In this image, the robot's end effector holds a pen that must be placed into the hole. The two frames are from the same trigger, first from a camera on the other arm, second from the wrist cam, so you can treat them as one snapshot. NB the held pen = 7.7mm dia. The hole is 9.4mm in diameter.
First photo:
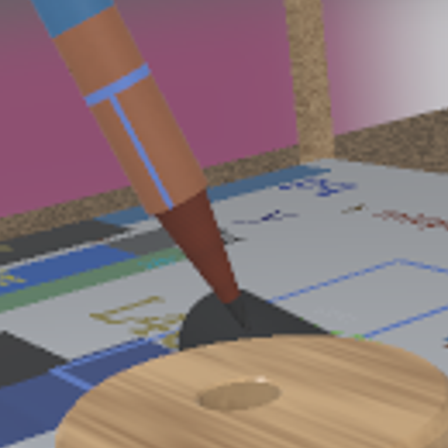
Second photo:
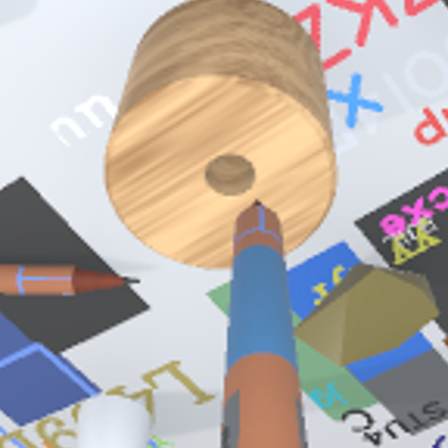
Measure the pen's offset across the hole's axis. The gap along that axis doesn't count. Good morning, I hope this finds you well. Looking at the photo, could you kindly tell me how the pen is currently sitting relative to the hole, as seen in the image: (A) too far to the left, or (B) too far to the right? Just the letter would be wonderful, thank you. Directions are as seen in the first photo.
B
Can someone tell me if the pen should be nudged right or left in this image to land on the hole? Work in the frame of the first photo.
It should be nudged left.
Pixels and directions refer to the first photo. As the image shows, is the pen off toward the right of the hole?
Yes
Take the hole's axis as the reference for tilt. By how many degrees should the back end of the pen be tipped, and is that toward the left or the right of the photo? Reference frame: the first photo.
21°, toward the right.
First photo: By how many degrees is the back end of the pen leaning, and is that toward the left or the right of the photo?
21°, toward the left.
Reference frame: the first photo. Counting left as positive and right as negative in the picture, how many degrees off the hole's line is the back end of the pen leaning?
21°
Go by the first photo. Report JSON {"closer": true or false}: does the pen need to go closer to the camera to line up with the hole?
{"closer": true}
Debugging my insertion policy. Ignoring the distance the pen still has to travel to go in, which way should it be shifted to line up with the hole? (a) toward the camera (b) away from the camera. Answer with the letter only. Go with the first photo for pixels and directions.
a
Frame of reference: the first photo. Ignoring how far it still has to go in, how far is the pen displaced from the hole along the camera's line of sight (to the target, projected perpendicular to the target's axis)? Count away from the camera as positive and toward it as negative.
+5.0 mm
